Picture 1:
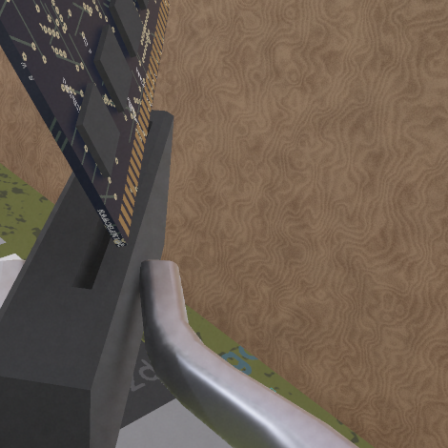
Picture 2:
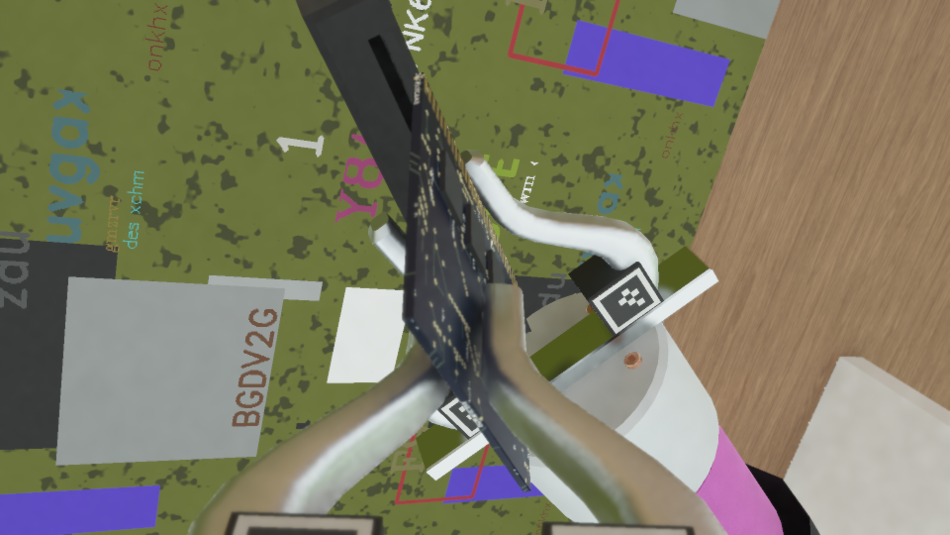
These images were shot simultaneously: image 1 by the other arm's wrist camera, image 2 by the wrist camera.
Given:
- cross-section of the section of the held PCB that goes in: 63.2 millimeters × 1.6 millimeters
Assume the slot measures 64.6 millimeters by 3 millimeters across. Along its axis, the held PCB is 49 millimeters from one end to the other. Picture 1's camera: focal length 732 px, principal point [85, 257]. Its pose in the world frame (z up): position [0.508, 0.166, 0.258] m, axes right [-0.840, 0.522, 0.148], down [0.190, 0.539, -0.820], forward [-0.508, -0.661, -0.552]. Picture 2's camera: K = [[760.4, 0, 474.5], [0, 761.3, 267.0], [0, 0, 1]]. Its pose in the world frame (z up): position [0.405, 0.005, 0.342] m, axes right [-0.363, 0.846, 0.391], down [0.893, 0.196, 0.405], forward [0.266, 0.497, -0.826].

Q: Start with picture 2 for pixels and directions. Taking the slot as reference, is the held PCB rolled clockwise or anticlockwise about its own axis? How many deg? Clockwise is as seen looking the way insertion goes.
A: Clockwise, 1°

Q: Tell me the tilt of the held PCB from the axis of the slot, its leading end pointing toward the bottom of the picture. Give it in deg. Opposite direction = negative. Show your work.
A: Leading end at [474, 195]
30 mm back along its center line: [477, 324]
If it were straight, that would be at [523, 268]
The difference has a component of 59.5 px toward the bottom of the picture
At about 5.03 px/mm, that's 59.5 / 5.03 = 11.8 mm
Its back end leans asin(11.8 / 30) = 23° that way, so its leading end points toward the top of the picture
=> -23

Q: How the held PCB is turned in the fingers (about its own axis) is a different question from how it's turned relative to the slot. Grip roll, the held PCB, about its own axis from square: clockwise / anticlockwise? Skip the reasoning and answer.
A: Anticlockwise

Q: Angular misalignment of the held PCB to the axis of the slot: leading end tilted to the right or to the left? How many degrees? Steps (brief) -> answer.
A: Leading end at [474, 195]
30 mm back along its center line: [477, 324]
If it were straight, that would be at [523, 268]
The difference has a component of 40.0 px to the left
At about 5.72 px/mm, that's 40.0 / 5.72 = 7.0 mm
Its back end leans asin(7.0 / 30) = 13° that way, so its leading end points to the right
=> Right, 13°

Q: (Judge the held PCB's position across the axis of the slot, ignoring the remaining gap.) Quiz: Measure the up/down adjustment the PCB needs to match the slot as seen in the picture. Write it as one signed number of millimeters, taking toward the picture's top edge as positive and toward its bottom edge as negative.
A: -1.7 mm

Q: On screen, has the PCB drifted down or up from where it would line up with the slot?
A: Up
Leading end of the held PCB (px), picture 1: [148, 107]
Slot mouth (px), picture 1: [120, 187]
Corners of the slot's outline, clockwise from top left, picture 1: [139, 120], [152, 121], [91, 289], [71, 286]
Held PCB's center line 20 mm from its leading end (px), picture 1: [101, 4]
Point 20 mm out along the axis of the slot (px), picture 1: [124, 79]
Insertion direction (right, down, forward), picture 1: [-0.01, 0.84, 0.54]
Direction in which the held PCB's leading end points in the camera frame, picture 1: [0.41, 0.64, 0.65]
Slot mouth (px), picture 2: [438, 176]
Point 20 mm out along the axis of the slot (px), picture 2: [462, 215]
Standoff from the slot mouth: 15.4 mm
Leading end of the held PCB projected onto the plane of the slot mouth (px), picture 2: [455, 167]
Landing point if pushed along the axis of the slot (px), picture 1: [143, 189]

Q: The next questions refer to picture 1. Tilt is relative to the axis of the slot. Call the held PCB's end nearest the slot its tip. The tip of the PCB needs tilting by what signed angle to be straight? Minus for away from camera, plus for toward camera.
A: +14°
